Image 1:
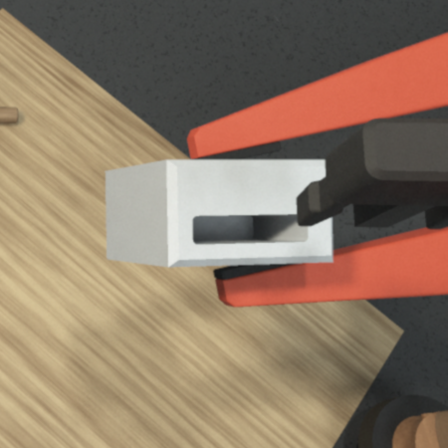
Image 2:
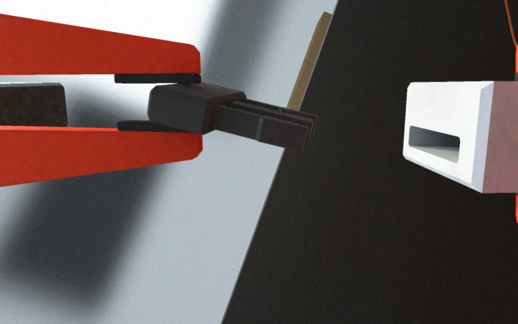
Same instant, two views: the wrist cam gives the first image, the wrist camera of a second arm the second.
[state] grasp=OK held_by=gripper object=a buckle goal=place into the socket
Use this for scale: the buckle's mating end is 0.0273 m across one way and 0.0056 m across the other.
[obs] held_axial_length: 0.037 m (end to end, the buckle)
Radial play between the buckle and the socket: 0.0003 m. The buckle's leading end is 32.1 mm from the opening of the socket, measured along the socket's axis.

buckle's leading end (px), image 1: (368, 212)
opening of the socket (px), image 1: (251, 229)
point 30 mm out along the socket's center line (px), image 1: (345, 230)
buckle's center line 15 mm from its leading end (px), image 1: (410, 191)
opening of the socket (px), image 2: (430, 142)
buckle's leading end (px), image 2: (310, 132)
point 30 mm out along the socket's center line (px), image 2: (316, 142)
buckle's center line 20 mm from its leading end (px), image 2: (235, 113)
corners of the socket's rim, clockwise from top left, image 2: (409, 125), (460, 137), (458, 164), (408, 145)
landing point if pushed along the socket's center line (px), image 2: (437, 131)
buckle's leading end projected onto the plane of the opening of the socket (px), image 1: (263, 214)
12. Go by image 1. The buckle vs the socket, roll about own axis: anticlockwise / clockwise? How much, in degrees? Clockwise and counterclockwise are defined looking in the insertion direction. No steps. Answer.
4° clockwise
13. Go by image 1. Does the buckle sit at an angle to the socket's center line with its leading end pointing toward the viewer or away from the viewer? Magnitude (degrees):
16° away
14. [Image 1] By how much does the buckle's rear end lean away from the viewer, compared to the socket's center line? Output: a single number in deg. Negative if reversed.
-16
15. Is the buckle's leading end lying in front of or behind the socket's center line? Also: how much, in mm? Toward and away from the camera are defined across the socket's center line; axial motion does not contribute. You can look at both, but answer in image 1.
2.9 mm behind
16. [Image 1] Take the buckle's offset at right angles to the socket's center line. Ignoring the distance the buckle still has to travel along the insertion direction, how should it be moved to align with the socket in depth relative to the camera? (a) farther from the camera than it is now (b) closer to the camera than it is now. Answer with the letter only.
b
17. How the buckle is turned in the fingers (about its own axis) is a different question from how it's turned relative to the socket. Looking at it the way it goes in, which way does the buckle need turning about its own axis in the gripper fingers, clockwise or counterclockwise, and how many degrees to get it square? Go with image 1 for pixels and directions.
2° counterclockwise
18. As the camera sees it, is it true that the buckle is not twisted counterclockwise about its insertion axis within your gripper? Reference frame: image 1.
Yes
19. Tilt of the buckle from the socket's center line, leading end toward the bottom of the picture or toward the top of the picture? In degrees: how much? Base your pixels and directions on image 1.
12° down
